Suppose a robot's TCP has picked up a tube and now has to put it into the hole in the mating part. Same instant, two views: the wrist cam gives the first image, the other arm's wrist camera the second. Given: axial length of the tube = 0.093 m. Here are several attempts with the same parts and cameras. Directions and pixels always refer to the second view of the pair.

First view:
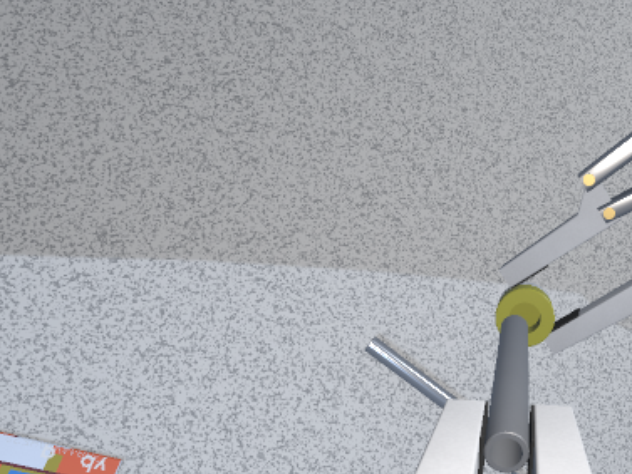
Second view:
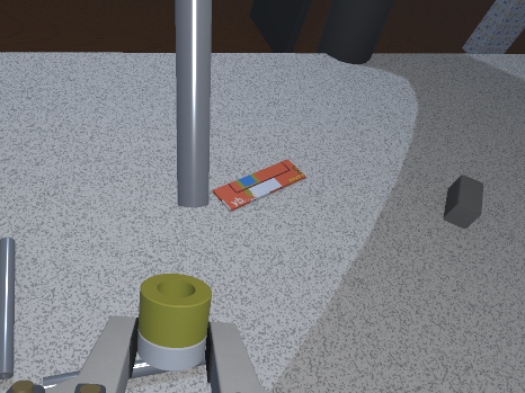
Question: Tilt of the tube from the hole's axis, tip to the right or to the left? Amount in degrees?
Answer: right, 5.4°
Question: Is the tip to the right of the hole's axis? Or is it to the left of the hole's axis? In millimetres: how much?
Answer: right, 2.8 mm
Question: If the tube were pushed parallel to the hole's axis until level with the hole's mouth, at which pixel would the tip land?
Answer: [185, 285]

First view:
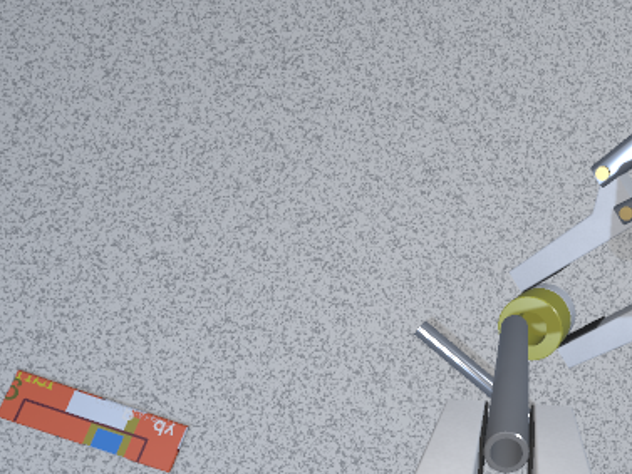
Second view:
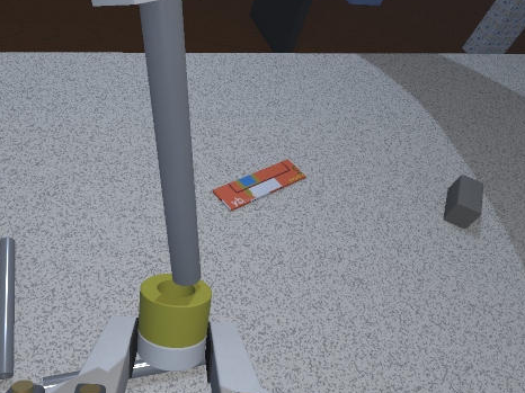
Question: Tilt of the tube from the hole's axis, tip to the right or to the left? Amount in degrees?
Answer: right, 8.9°
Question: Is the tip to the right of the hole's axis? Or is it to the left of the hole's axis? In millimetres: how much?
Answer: right, 3.1 mm
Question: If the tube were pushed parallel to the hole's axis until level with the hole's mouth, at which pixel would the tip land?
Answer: [185, 284]

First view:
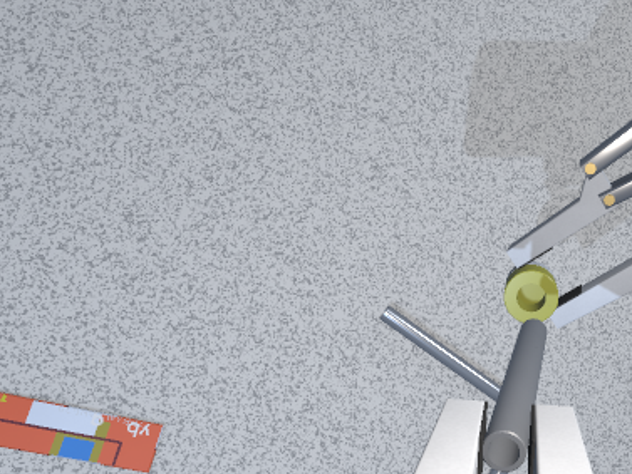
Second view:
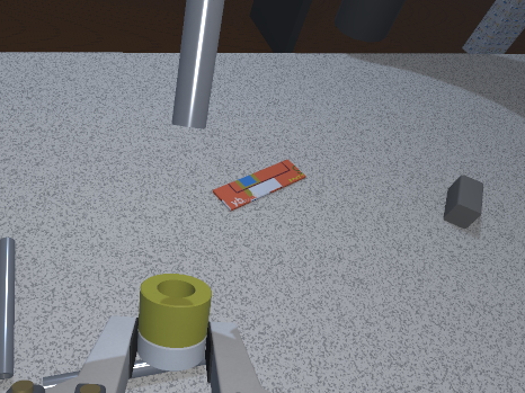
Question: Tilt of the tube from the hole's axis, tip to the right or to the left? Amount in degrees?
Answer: left, 2.7°
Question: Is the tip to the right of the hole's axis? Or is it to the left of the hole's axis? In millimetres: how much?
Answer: left, 0.6 mm
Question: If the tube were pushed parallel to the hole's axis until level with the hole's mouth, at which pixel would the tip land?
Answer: [174, 288]

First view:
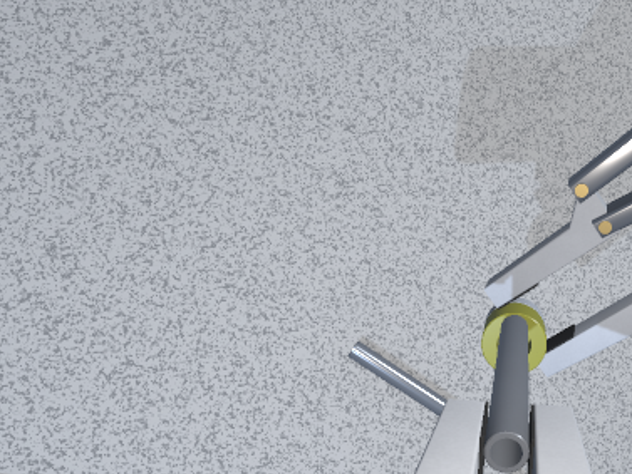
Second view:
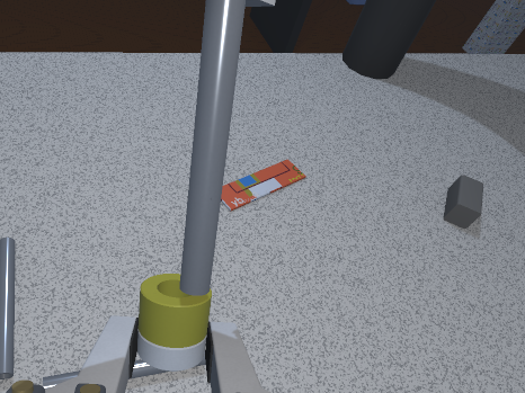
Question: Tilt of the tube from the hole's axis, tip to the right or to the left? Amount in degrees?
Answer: 0.0°
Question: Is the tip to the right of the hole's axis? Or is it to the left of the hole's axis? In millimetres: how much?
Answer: right, 5.9 mm
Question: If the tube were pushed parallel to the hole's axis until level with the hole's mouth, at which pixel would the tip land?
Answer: [193, 295]
